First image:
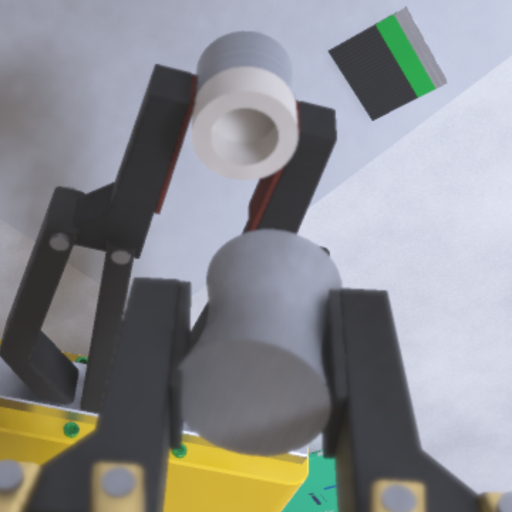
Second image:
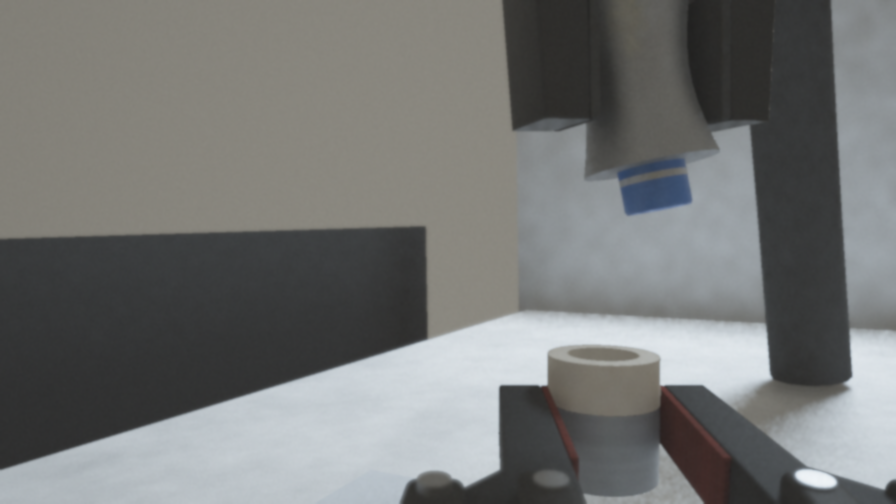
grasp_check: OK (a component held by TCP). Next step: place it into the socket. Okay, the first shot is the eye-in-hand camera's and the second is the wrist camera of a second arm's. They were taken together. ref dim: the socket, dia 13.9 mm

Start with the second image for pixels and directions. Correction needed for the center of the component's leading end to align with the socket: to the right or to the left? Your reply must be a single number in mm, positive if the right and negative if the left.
-10
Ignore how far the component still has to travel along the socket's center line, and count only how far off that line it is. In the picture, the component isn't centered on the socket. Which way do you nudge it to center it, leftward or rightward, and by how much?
Leftward, 10 mm
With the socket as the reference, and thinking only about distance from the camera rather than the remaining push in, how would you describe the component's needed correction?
Further from the camera
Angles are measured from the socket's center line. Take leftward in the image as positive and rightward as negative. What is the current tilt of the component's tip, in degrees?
-11°
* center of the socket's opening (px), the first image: (244, 137)
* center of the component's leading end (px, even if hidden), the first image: (278, 261)
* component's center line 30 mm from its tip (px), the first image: (256, 367)
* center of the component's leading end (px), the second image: (658, 209)
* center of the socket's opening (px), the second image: (602, 354)
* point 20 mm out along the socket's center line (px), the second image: (604, 251)
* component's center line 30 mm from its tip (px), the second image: (628, 50)
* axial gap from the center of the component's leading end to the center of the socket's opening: 28 mm
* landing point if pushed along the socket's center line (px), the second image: (656, 360)
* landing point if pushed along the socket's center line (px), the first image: (274, 171)
